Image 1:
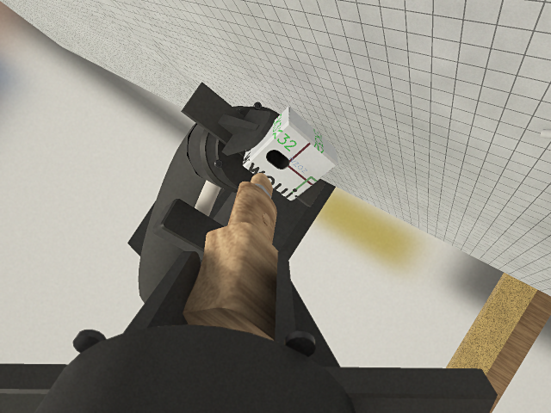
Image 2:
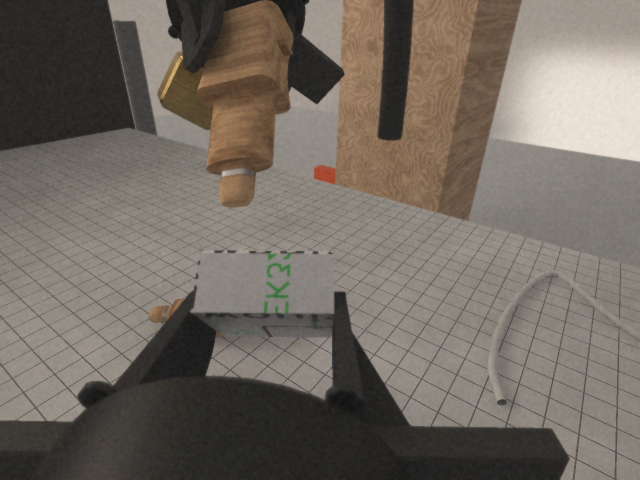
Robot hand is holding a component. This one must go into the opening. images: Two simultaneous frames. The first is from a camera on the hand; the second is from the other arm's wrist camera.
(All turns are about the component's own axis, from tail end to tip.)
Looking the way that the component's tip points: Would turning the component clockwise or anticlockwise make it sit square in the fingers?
clockwise
